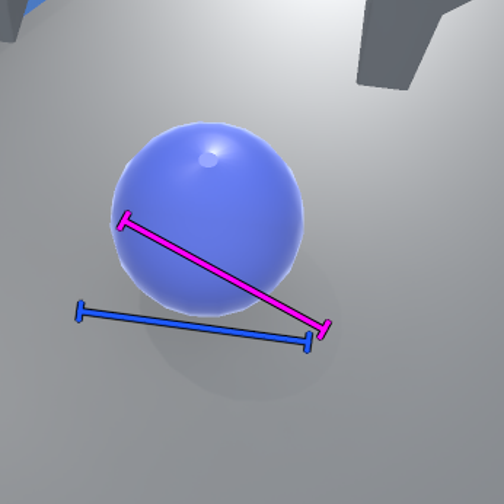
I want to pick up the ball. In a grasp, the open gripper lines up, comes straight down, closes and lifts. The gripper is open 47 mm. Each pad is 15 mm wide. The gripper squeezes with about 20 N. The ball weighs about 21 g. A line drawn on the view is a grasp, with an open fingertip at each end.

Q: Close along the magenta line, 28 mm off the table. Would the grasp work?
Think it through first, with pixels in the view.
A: Open fingertips: [123, 220] and [324, 329]
Way in: a finger hits the ball at [142, 174].
Answer: No
